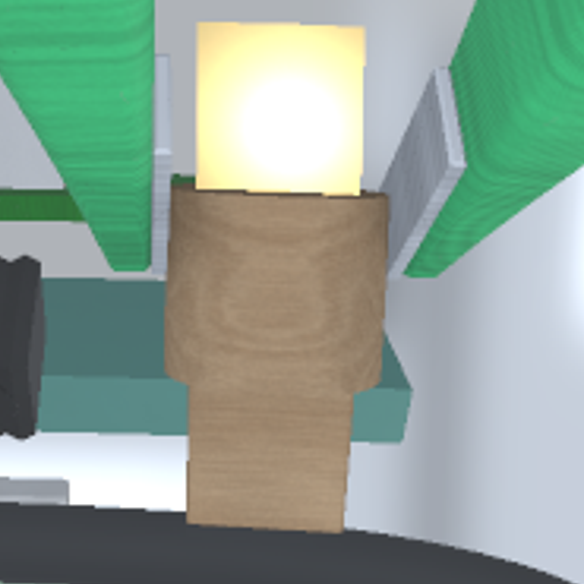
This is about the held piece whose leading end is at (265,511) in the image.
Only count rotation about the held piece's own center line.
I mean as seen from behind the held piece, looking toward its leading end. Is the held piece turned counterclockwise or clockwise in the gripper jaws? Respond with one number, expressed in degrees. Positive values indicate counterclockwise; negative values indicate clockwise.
-9
